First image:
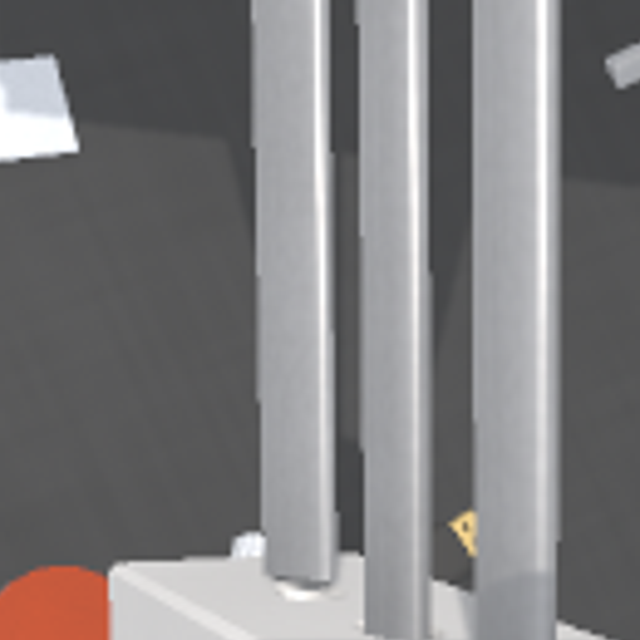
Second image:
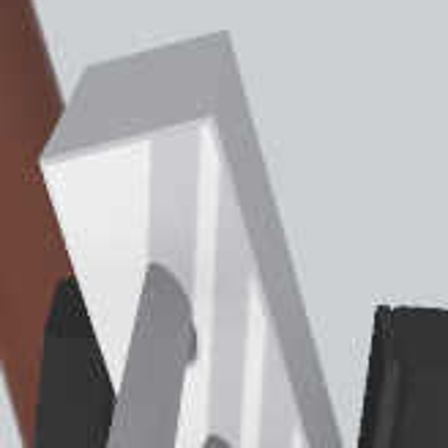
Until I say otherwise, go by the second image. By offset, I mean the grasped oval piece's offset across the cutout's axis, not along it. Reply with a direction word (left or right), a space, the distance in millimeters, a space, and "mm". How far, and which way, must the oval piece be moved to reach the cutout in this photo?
right 1 mm
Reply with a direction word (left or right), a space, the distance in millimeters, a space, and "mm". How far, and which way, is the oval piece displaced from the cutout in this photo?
left 1 mm
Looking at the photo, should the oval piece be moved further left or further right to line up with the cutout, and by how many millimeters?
Further right, 1 mm
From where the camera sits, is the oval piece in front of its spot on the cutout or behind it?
in front
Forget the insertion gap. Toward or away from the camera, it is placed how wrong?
Too much toward the camera
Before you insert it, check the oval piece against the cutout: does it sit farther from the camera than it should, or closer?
Closer
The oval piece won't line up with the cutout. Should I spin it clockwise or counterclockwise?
Spin it 16° clockwise.
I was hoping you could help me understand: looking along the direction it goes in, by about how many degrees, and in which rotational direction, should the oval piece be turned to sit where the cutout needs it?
16° clockwise
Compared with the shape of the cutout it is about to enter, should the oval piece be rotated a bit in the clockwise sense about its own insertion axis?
Yes
